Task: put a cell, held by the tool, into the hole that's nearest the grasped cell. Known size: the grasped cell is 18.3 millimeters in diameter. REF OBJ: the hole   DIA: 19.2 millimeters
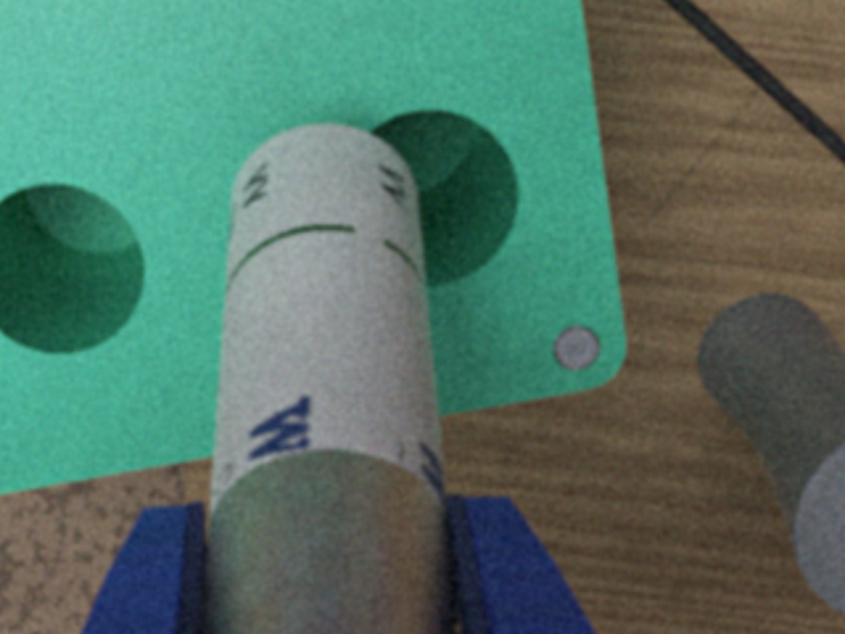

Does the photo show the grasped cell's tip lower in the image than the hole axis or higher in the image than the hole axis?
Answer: Higher
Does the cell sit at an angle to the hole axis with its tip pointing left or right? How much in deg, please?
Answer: Right, 1°
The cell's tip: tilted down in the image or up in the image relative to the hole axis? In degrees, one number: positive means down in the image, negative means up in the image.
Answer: -20
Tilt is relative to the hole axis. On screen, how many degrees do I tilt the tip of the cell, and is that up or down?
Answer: 20°, down
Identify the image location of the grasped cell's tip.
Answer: (324, 202)
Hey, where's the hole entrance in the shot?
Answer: (427, 199)
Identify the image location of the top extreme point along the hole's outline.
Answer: (430, 109)
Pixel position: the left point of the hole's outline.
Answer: (336, 199)
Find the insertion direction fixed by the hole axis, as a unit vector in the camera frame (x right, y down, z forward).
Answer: [0.03, -0.32, 0.95]
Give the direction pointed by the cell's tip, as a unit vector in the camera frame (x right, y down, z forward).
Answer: [0.04, -0.62, 0.78]
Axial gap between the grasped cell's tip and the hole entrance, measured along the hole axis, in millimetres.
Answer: Can't tell exactly when looking along the axis: about 0 to 15 mm. A side view would help.
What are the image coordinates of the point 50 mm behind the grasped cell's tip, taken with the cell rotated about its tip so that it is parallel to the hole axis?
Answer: (344, 373)
